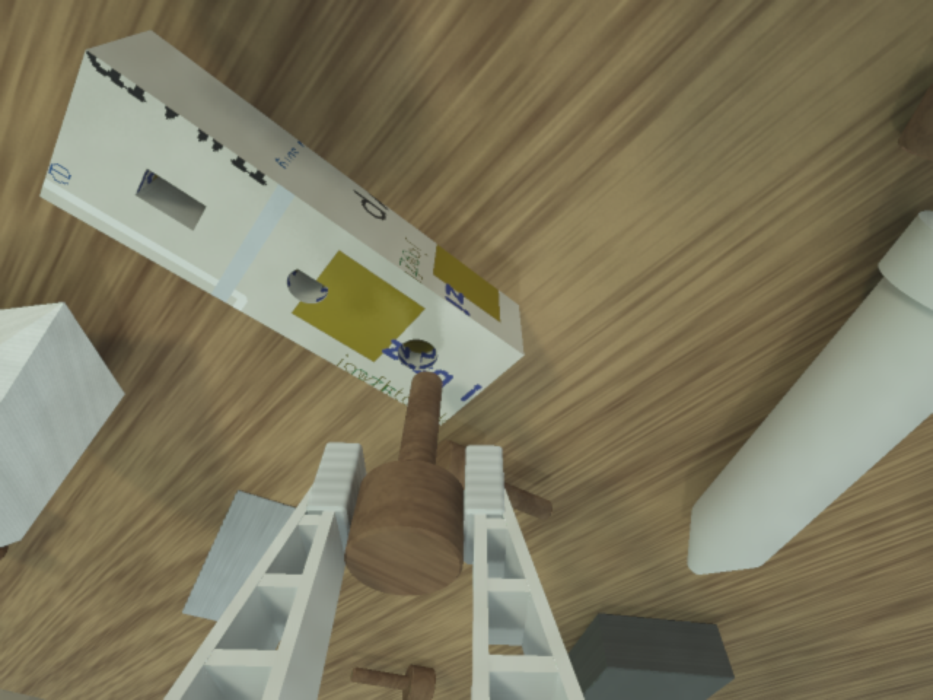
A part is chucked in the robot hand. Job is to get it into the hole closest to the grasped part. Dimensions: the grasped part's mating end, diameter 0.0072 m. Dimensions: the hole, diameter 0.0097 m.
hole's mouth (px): (417, 355)
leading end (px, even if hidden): (427, 380)
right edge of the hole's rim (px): (437, 357)
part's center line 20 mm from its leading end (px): (419, 444)
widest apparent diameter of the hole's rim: 40 px
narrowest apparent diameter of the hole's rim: 31 px
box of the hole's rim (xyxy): [397, 339, 437, 370]
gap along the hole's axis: 7.9 mm
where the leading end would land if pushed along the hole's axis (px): (429, 358)
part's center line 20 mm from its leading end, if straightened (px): (419, 448)

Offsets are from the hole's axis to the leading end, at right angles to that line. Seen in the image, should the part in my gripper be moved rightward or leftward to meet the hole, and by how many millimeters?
Leftward, 3.0 mm

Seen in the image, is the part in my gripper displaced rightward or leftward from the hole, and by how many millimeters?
Rightward, 3.0 mm

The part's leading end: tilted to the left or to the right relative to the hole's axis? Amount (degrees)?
1 degree right

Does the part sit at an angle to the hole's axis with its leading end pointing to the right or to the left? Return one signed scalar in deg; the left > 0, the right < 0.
-1

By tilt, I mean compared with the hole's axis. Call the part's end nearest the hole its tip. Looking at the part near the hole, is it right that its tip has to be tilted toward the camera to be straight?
Yes
